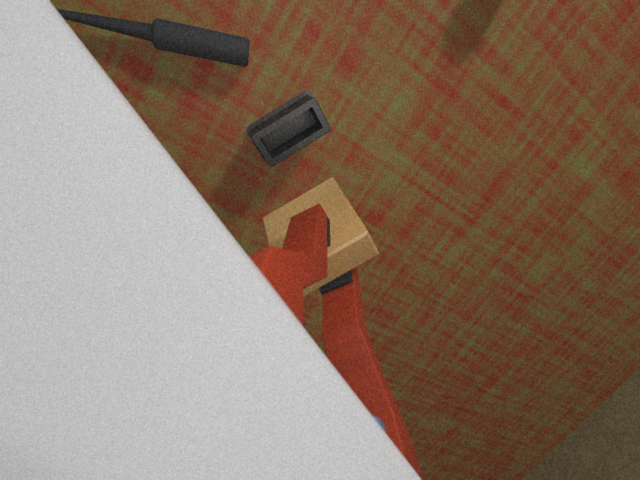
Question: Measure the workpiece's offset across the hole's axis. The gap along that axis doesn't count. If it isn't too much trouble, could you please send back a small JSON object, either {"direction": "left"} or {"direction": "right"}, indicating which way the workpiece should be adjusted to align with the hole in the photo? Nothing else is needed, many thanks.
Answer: {"direction": "right"}

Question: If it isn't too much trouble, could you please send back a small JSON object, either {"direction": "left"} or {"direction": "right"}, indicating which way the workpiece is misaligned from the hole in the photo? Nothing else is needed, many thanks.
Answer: {"direction": "left"}

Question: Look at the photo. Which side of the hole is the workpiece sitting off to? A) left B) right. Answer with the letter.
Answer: A

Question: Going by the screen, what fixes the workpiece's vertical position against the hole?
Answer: Bring it higher

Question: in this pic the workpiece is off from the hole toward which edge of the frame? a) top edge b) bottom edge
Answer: b

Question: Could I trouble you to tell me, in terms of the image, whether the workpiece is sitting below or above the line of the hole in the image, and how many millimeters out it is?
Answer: Below, 15.5 mm

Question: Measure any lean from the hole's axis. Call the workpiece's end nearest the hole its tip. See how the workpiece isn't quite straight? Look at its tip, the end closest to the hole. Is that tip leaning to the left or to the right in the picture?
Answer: Left

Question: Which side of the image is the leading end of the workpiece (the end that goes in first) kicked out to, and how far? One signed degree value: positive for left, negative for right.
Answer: 3.9°

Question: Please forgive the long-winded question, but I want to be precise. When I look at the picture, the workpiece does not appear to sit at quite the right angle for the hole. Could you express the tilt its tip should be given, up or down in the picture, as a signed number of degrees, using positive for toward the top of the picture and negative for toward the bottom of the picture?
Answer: -10.3°

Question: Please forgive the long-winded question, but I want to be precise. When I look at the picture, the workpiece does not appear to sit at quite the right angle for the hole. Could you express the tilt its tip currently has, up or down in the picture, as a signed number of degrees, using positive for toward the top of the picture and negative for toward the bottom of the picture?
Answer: +10.3°

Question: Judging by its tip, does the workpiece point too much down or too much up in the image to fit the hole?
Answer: up
